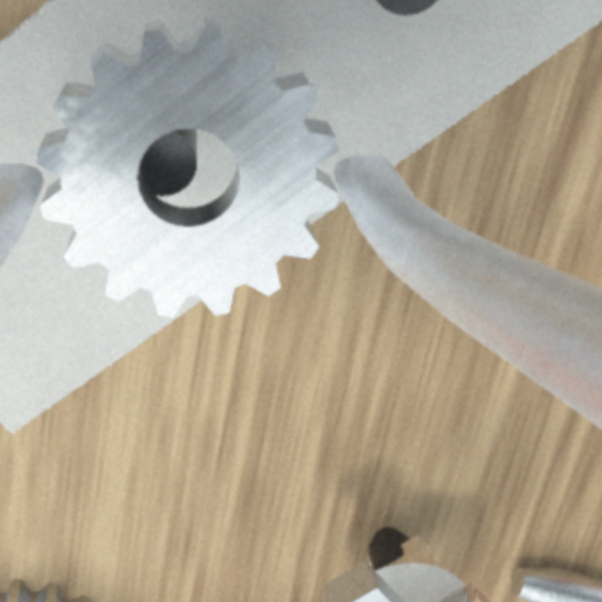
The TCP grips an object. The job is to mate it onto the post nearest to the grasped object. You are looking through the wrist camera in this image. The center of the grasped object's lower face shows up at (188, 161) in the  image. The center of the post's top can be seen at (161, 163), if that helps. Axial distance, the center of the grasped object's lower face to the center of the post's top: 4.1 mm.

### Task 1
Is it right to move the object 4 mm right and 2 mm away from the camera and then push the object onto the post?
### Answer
Not yet. That move goes the wrong way. Tilt the object's tail end 6° away from the camera, pivoting on its leading end. Shift the object 4 mm left and 2 mm away from the camera. Then guide it straight on.
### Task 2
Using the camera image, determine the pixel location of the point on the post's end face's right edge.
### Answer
(197, 164)
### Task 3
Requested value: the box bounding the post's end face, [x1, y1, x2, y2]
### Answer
[125, 129, 197, 196]
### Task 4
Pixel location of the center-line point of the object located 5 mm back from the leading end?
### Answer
(188, 171)
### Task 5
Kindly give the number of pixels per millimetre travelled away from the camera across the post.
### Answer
6.4
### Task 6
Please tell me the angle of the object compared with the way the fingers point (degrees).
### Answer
0°
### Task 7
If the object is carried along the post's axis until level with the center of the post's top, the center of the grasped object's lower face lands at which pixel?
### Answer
(187, 150)
